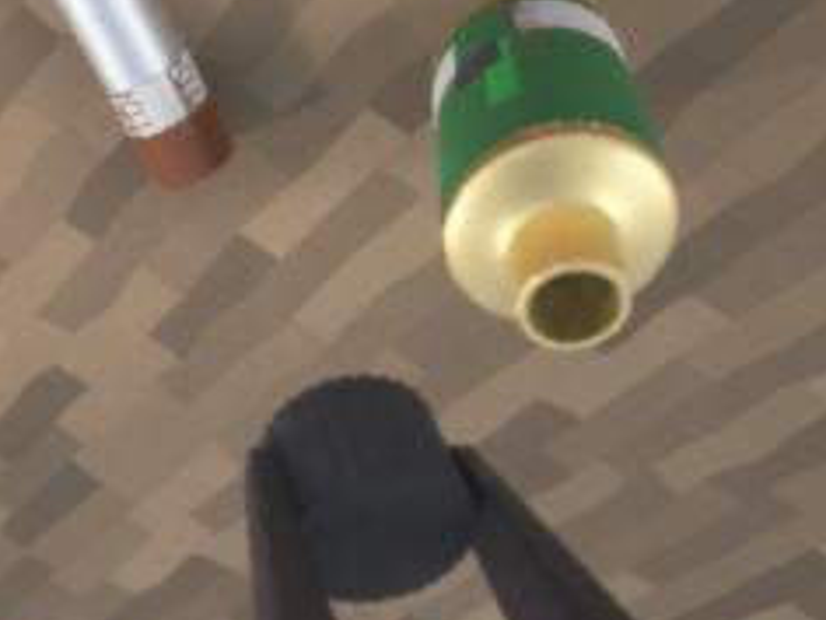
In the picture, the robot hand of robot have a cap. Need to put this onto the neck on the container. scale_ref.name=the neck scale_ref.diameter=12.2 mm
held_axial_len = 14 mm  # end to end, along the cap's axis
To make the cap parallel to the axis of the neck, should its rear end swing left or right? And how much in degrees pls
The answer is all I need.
Left, 14°

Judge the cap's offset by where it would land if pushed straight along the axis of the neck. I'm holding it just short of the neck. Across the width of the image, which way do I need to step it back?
To the right.

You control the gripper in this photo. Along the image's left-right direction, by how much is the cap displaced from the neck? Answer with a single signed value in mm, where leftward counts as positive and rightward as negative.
+24.2 mm

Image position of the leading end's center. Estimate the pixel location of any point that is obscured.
(345, 441)

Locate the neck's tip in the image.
(573, 307)

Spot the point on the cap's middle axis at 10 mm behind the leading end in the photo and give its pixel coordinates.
(369, 510)

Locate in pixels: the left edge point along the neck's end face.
(516, 314)

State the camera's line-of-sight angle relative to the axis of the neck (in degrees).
35°

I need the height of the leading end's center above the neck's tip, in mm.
27.2 mm

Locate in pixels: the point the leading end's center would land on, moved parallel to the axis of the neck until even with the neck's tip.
(350, 295)
